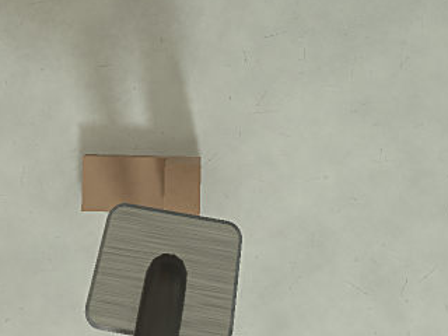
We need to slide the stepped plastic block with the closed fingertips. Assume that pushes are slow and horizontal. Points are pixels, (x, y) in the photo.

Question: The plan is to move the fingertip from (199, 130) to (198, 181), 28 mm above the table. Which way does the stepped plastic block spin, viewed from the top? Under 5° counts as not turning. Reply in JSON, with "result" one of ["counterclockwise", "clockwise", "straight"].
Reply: {"result": "clockwise"}

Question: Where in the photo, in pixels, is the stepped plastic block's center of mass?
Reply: (158, 186)

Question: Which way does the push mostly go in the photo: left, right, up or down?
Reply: down
